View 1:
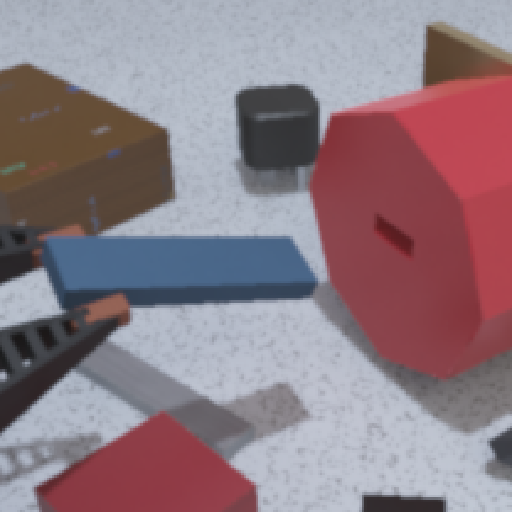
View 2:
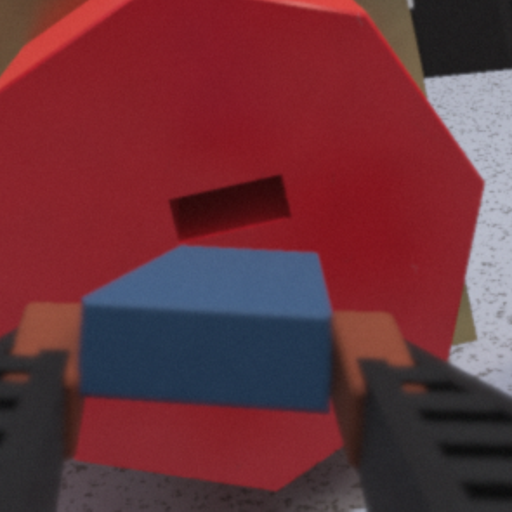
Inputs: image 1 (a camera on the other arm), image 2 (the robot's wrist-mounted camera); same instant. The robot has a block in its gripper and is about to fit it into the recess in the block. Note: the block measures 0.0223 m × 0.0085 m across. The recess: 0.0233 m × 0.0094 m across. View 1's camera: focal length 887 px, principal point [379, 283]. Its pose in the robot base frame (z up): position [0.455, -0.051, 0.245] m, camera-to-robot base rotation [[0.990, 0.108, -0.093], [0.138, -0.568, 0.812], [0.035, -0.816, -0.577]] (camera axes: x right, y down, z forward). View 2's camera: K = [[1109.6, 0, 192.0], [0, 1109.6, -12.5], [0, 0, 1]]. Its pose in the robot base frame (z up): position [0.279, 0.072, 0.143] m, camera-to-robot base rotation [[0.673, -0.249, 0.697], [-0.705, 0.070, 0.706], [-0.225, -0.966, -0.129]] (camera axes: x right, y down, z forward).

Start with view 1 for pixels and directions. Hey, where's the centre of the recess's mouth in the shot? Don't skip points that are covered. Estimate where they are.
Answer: [393, 236]
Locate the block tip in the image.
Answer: [301, 267]
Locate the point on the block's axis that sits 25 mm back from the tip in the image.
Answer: [238, 269]
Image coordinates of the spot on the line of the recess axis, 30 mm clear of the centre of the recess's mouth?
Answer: [325, 261]
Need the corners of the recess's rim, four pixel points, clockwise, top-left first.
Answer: [375, 212], [413, 239], [411, 261], [374, 233]
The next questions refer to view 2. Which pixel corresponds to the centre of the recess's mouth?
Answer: [230, 208]
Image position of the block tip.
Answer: [247, 275]
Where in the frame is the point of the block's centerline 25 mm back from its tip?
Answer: [239, 290]
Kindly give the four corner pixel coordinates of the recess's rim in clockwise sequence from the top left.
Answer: [168, 199], [282, 173], [292, 218], [178, 243]
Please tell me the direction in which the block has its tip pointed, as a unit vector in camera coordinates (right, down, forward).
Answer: [0.10, 0.17, 0.98]
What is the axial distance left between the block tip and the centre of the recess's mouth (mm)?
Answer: 41
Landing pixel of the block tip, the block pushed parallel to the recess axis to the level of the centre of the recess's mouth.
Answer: [235, 196]
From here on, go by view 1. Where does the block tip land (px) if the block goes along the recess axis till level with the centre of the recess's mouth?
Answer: [396, 233]
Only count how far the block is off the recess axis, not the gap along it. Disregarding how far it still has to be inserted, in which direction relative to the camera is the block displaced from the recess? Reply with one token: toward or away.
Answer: toward
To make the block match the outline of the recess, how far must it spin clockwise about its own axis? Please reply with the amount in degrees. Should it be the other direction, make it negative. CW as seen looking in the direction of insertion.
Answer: -15
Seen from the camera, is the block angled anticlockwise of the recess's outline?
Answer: No
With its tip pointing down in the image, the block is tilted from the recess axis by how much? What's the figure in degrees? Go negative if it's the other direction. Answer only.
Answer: 15
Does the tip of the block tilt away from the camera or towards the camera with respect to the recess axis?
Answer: Away
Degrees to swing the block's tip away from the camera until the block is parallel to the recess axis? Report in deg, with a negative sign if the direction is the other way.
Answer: -10
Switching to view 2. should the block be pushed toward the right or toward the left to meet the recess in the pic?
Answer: toward the left
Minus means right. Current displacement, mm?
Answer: -1 mm
